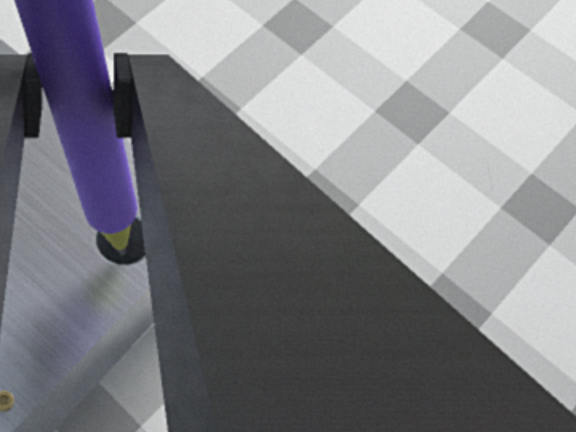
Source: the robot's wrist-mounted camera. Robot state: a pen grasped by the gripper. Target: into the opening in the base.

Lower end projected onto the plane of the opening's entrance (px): (122, 256)
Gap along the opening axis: 0.002 m
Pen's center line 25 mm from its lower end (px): (109, 204)
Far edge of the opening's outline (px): (125, 213)

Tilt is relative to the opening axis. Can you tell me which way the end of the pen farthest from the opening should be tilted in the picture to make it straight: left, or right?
Right
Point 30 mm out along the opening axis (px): (129, 177)
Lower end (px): (122, 253)

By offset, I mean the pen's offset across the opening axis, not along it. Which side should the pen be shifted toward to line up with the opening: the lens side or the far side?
the far side

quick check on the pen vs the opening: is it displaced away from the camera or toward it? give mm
toward the camera, 4 mm
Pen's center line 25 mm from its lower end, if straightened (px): (127, 204)
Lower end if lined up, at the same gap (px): (123, 235)
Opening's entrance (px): (123, 238)
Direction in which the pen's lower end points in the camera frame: [0.14, 0.52, 0.84]
